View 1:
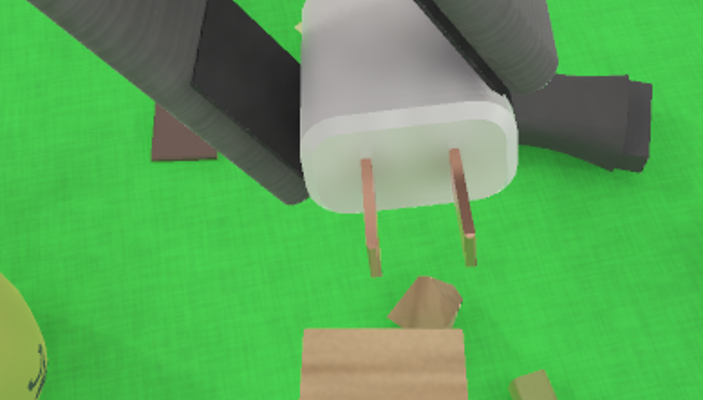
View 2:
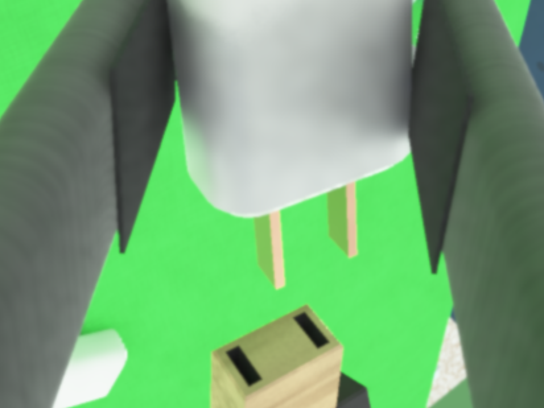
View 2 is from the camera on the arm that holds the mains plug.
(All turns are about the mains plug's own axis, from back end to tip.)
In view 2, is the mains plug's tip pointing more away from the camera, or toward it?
Away

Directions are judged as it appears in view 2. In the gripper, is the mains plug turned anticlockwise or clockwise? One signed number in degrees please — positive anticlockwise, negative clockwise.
30

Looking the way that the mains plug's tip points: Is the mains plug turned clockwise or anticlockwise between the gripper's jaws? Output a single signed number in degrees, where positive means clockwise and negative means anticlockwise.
-30

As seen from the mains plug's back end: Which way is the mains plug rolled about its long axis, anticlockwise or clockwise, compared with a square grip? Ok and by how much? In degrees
Anticlockwise, 30°
